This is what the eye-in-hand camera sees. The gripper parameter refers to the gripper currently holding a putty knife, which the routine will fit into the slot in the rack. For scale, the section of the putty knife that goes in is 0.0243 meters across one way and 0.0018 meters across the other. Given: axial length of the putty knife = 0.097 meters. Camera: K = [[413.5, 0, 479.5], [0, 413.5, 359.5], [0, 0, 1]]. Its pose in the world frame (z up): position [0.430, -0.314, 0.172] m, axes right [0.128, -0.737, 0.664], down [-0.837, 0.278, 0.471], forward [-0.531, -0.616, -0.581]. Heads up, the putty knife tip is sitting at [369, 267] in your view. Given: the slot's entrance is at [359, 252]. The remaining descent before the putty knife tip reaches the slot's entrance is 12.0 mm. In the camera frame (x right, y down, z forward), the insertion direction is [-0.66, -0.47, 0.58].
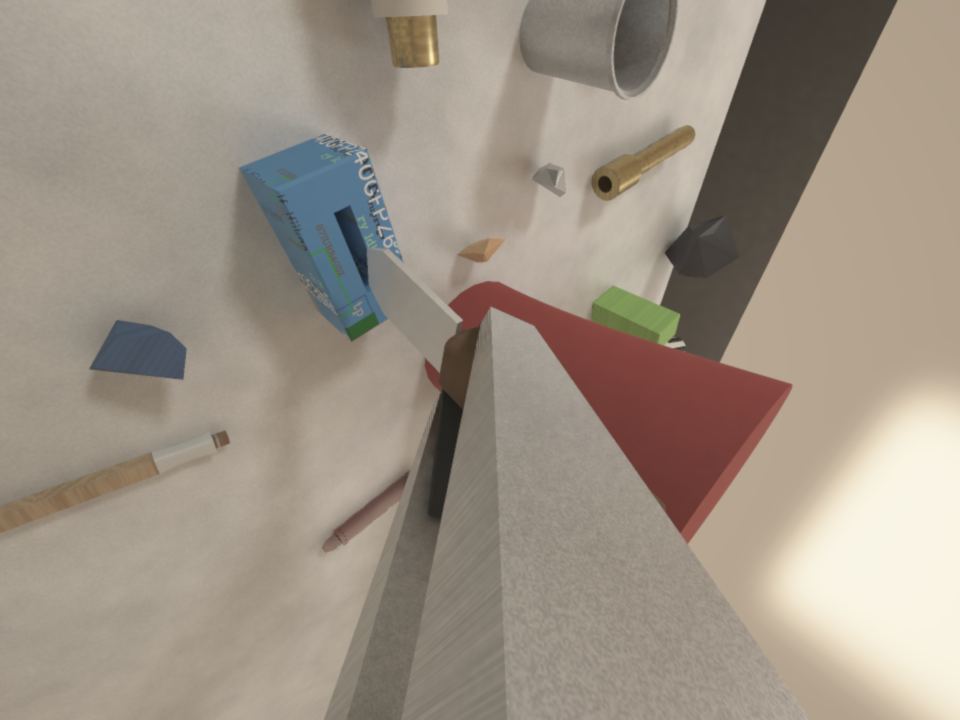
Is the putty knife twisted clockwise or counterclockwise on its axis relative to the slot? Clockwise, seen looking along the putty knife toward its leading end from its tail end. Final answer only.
Clockwise
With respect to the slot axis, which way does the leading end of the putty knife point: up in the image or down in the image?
Up
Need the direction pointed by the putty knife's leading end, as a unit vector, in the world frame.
[0.30, 0.11, -0.95]
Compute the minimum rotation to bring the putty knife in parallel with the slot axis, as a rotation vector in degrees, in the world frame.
[-6, 17, 0]
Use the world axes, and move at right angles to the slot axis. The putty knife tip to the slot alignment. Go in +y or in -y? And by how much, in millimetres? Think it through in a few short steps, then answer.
Move down in the image ≈ -2.1 mm, along [-0.80, 0.61, 0.00]
Move away from the camera ≈ 2.6 mm, along [-0.61, -0.80, 0.00]
y: -2.1 × 0.61 + 2.6 × -0.8 = -3.4 mm
Final answer: 3.4 mm -y
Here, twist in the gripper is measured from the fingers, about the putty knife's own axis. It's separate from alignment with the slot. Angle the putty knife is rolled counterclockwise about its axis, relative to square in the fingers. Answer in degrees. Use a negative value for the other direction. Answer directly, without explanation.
24
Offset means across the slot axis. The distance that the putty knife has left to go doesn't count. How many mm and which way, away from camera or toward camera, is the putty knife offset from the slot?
2.6 mm toward the camera.
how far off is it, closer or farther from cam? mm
closer, 2.6 mm
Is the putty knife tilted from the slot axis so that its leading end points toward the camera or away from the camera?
Toward
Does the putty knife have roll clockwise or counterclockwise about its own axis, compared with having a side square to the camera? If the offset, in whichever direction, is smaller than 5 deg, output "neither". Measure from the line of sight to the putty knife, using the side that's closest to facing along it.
Clockwise
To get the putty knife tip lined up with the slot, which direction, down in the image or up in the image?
Up
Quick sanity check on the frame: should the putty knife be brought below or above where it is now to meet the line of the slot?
Above
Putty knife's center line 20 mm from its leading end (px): [412, 310]
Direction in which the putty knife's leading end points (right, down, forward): [-0.67, -0.66, 0.33]
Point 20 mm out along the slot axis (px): [394, 274]
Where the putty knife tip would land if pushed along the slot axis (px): [349, 253]
